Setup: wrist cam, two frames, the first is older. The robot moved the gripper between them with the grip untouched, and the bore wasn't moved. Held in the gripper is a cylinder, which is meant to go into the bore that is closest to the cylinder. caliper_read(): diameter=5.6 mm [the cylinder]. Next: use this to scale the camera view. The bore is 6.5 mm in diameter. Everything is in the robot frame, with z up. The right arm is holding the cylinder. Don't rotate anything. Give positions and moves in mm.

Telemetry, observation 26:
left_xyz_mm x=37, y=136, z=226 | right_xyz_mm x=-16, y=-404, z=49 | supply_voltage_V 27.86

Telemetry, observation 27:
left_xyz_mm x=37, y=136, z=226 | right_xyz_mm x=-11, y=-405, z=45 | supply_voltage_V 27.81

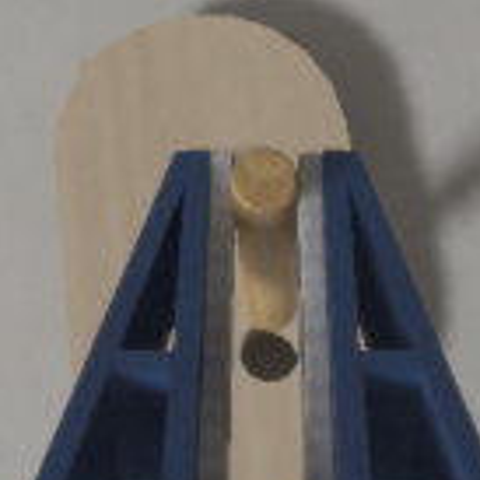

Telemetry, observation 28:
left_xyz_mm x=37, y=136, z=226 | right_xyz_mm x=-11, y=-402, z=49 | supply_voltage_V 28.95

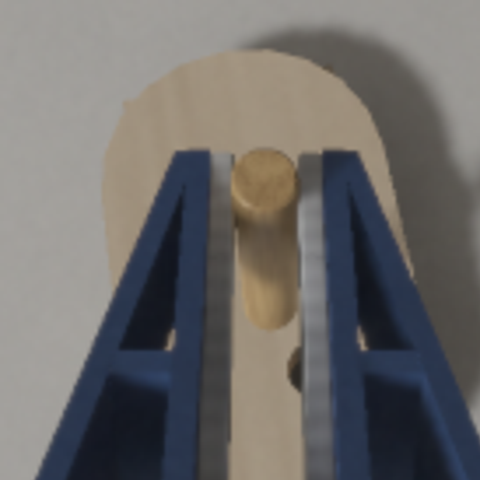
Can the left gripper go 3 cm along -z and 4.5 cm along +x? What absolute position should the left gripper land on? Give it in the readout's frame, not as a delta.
x=82, y=136, z=196
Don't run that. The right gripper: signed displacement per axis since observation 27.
x=0, y=3, z=4
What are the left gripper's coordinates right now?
x=37, y=136, z=226
